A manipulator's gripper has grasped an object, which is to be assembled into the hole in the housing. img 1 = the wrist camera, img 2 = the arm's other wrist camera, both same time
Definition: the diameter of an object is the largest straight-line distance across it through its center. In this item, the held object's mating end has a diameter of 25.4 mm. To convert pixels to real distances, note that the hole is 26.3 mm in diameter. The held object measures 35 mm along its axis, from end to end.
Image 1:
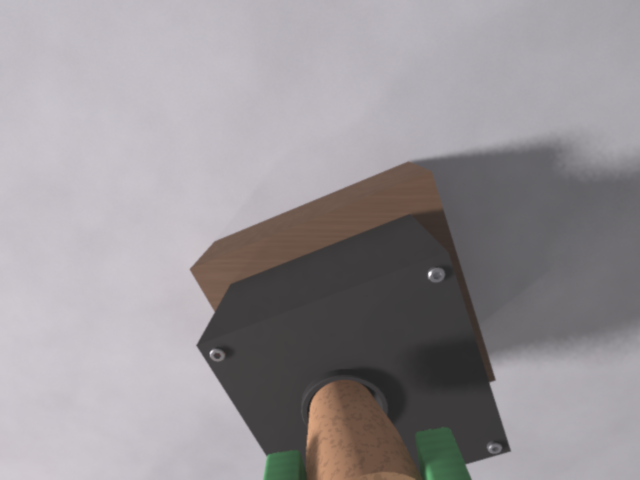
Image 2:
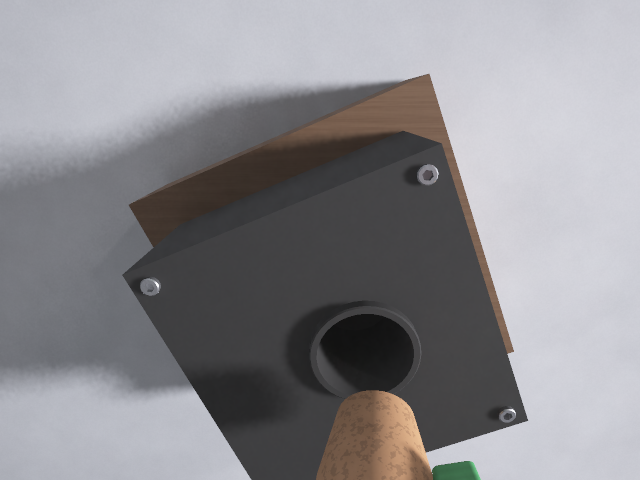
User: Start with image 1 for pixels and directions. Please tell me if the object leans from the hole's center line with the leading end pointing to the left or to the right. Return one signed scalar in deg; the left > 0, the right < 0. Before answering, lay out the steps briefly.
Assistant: Leading end at (341, 408)
20 mm back along its center line: (357, 464)
If it were straight, that would be at (346, 471)
The difference has a component of 11.1 px to the right
At about 3.99 px/mm, that's 11.1 / 3.99 = 2.8 mm
Its back end leans asin(2.8 / 20) = 8° that way, so its leading end points to the left
=> 8
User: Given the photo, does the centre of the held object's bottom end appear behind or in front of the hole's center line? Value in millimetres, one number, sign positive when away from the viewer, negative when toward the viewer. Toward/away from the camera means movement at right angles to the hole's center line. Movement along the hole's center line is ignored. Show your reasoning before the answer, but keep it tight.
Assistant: Image 1: leading end at (341, 408), hole at (344, 411)
Image 2: leading end at (375, 419), hole at (365, 356)
Let g be the gap along the axis, d the offset away from image 1's camera, and s the offset to the right in image 1
s ≈ -0.9 mm
In image 1 it looks -1.0 mm out along the axis: 0.72 g + 0.7 d = -1.0
In image 2 it looks 15.4 mm out along the axis: 0.58 g - 0.81 d - 0.08 s = 15.4
Solving: g = 10.0 mm, d = -11.7 mm
=> -11.7
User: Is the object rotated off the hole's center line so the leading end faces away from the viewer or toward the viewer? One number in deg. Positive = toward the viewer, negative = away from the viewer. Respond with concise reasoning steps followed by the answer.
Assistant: Leading end at (341, 408)
20 mm back along its center line: (357, 464)
If it were straight, that would be at (346, 471)
The difference has a component of 5.1 px toward the viewer
At about 2.9 px/mm, that's 5.1 / 2.9 = 1.8 mm
Its back end leans asin(1.8 / 20) = 5° that way, so its leading end points away from the viewer
=> -5
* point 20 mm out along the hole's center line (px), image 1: (349, 466)
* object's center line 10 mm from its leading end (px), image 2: (375, 454)
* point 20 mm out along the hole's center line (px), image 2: (374, 411)
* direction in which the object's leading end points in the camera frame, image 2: [0.13, -0.41, 0.90]
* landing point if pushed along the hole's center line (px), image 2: (370, 392)
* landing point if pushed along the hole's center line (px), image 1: (339, 384)
